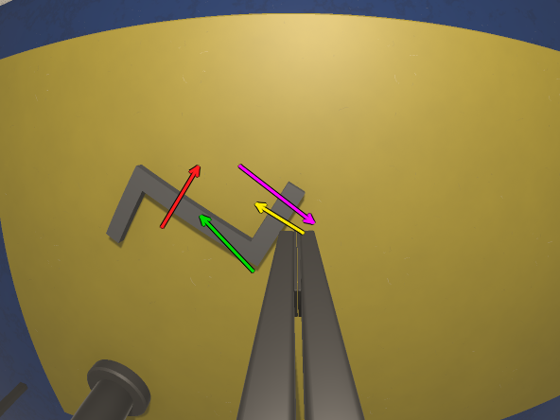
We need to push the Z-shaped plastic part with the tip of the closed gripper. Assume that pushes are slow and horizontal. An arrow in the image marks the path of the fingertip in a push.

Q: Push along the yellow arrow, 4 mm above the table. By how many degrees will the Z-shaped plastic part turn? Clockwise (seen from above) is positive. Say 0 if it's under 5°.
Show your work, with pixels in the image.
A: The push goes from [302, 232] to [256, 204].
In the image, it goes mostly left.
The center of mass is at [196, 214].
The push's line passes above the center of mass.
Pushing left, above the center of mass, turns it counterclockwise.
Answer: -10
